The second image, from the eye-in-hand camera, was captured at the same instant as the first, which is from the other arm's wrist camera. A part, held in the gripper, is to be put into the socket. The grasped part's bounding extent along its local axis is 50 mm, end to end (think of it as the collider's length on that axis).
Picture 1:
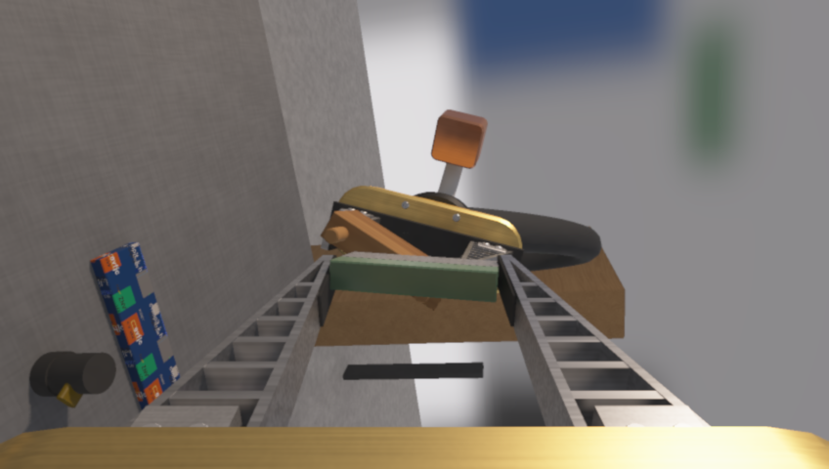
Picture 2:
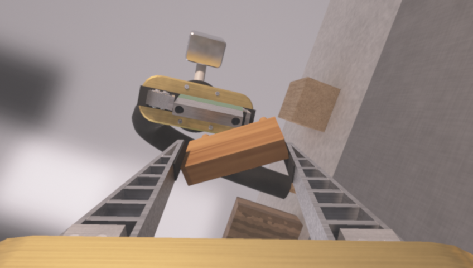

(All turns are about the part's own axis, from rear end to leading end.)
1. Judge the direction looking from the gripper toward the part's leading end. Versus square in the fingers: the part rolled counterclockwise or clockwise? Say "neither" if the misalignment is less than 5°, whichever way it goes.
Counterclockwise

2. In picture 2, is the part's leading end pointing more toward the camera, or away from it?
Away

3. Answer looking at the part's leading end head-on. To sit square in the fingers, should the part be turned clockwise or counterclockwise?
Counterclockwise
